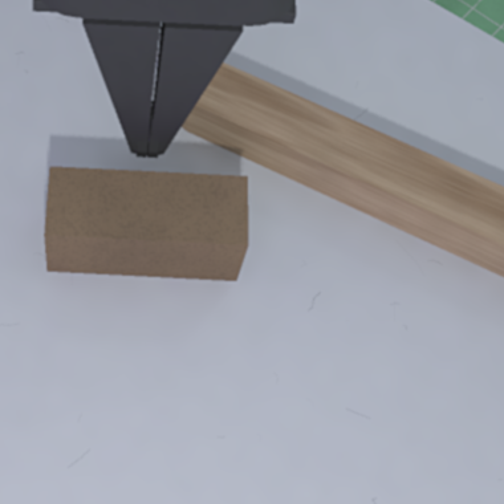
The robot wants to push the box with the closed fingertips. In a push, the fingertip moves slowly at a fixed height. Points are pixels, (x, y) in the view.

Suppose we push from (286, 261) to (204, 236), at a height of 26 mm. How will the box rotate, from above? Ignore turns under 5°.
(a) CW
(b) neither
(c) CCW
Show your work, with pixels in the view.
In the view, it goes mostly left.
The center of mass is at (145, 225). Projected to the push's height, it's at (146, 217).
The push's line passes through the center of mass.
Pushing left, through the center of mass, slides it with almost no turn.
Answer: b
